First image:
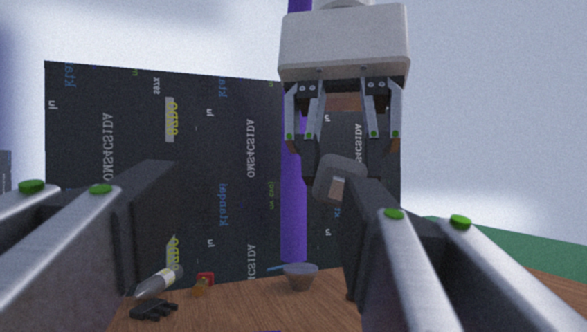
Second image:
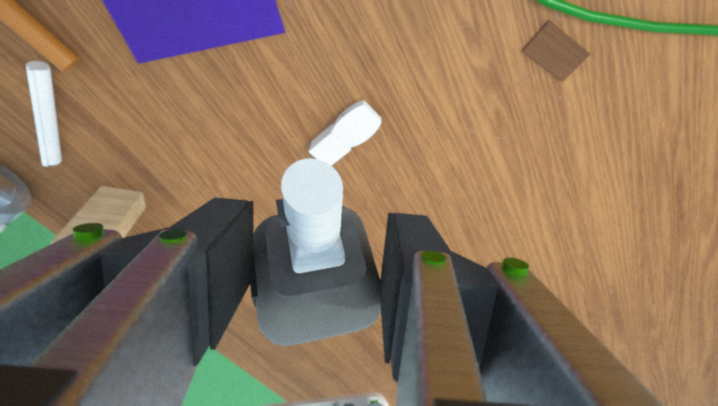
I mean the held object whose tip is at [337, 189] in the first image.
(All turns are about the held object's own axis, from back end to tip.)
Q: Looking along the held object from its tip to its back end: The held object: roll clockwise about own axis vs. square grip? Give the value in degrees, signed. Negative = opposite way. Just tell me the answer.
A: +16.9
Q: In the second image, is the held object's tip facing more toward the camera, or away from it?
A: away
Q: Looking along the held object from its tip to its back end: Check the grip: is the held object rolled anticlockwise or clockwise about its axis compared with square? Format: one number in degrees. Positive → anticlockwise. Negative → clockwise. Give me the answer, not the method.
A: -16.9
